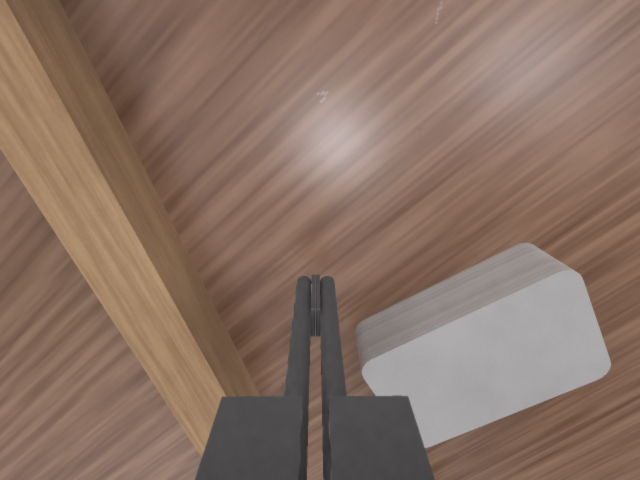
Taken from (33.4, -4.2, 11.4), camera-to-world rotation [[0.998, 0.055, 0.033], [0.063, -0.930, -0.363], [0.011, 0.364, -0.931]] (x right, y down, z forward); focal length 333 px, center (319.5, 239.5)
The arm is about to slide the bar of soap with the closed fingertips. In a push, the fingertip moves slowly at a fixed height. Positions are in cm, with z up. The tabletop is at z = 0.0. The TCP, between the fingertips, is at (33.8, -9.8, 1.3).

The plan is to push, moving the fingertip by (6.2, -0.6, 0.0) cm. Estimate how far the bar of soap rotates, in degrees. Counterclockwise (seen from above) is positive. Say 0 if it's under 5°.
-20

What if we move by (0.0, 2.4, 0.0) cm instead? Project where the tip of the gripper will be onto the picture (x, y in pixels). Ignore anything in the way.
(320, 220)

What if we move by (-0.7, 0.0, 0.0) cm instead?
(294, 285)

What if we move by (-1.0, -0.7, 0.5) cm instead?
(285, 311)

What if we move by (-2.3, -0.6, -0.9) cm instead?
(253, 285)

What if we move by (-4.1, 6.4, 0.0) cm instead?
(177, 71)

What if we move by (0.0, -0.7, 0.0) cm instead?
(314, 304)

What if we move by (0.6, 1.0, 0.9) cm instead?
(337, 273)
